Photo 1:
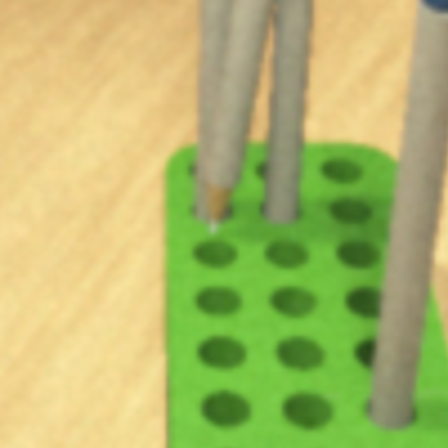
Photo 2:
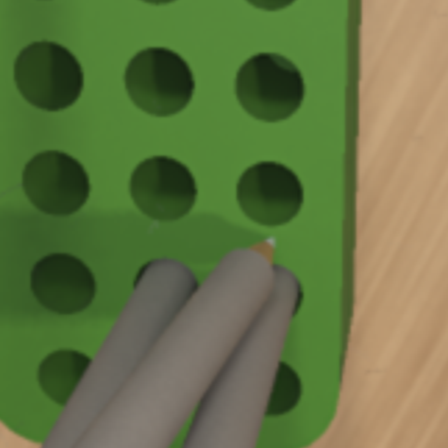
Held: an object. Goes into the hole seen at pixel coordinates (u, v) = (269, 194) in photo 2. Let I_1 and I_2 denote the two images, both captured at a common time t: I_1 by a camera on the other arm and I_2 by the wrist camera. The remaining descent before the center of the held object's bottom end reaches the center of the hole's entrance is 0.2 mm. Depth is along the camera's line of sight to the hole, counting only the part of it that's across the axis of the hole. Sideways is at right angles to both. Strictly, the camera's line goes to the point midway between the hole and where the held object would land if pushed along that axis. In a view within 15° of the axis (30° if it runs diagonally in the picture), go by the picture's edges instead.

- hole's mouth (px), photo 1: [215, 253]
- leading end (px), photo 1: [212, 233]
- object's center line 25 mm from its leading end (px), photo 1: [230, 132]
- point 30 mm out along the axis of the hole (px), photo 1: [219, 130]
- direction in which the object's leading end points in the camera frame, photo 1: [-0.08, 0.84, 0.53]
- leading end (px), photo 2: [271, 240]
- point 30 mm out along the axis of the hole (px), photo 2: [238, 269]
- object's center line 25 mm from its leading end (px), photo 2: [223, 307]
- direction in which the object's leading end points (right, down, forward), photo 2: [0.12, -0.42, 0.90]
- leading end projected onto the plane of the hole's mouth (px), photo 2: [272, 240]
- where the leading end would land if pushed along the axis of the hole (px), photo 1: [212, 233]
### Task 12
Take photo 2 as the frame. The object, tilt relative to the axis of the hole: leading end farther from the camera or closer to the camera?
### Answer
closer
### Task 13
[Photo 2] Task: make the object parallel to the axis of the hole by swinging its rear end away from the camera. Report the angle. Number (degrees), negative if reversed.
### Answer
-3
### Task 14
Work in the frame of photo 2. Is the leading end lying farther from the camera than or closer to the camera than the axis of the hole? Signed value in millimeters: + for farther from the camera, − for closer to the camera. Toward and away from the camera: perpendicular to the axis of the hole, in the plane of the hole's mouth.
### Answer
+6
